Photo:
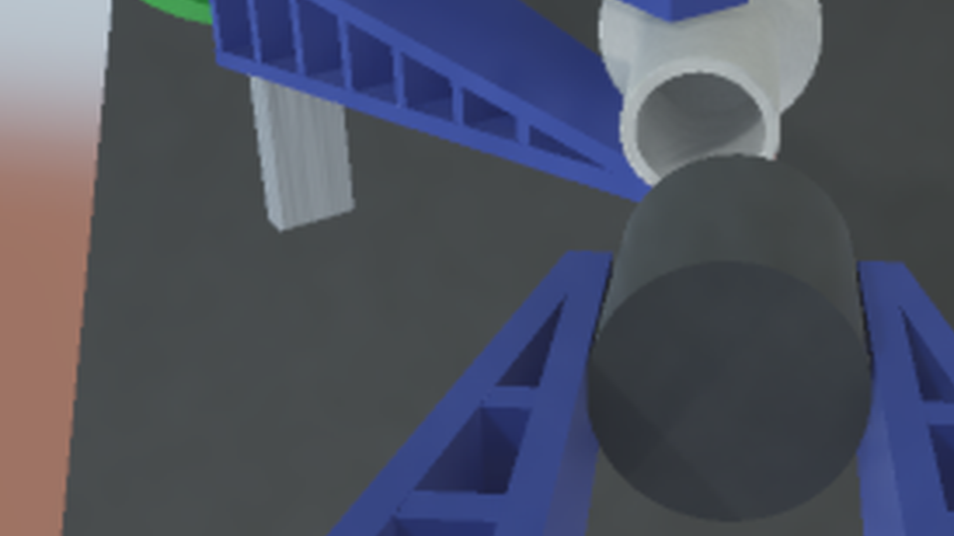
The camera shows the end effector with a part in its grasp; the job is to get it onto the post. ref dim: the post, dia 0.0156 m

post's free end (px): (700, 132)
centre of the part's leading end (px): (736, 264)
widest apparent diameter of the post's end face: 160 px
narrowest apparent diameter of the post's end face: 144 px
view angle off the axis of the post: 25 degrees
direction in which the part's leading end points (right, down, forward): [0.05, -0.33, 0.94]
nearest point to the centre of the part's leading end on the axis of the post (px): (688, 245)
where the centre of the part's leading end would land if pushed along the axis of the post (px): (741, 150)

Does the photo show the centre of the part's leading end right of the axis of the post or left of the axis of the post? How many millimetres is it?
4 mm right

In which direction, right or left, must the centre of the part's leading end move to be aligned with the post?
left

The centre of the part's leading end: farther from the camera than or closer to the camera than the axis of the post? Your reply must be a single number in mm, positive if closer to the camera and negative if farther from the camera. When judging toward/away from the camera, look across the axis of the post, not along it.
-2

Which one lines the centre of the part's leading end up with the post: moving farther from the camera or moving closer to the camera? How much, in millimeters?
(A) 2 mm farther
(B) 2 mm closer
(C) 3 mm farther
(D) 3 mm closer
B

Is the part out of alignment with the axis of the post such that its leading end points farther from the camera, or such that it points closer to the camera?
farther

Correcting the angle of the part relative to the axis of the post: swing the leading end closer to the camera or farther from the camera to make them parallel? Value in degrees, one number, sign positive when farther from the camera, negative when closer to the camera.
-10
